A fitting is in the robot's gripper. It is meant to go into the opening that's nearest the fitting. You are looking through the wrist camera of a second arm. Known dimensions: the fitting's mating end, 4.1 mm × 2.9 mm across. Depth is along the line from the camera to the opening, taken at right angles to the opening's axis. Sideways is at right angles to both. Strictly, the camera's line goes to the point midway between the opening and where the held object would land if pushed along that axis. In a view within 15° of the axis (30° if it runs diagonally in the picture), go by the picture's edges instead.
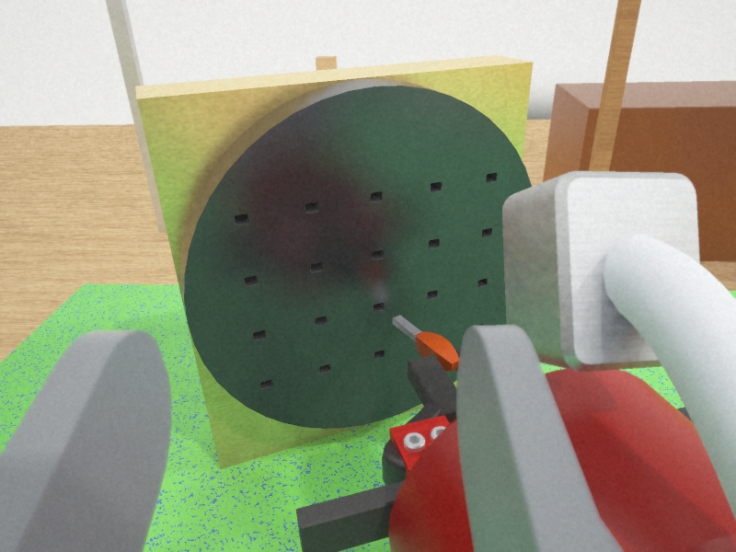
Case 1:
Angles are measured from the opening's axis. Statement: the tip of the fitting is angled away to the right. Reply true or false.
false
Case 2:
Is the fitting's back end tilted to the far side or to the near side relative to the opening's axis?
Far side
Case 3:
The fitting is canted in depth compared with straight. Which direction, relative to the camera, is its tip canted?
Toward the camera
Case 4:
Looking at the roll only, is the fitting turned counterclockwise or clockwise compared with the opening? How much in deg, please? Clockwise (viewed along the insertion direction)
Hard to tell from this view: probably between 20° clockwise and 10° counterclockwise. I'd look again from closer, or from another side.
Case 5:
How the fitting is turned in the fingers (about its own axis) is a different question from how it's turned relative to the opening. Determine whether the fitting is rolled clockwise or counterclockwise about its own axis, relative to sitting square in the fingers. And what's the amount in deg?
Can't tell exactly from this view: somewhere between 26° clockwise and 4° counterclockwise. A closer look or another angle would help.
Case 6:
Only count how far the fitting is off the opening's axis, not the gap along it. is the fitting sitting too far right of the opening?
yes
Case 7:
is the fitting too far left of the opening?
no
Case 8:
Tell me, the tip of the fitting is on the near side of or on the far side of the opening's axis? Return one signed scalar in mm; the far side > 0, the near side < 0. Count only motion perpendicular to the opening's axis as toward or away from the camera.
5.6
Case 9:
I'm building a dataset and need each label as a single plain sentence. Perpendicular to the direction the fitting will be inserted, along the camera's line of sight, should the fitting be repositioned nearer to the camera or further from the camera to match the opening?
It should be repositioned nearer to the camera.
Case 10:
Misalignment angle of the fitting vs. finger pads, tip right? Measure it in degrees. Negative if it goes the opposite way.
-17
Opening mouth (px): (378, 307)
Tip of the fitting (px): (396, 319)
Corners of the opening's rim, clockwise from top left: (373, 305), (383, 302), (384, 309), (373, 312)
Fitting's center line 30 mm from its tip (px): (444, 357)
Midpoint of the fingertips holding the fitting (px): (444, 361)
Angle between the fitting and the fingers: 17°
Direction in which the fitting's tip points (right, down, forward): [-0.54, -0.40, 0.74]
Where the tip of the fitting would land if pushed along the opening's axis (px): (390, 311)
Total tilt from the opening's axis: 11°
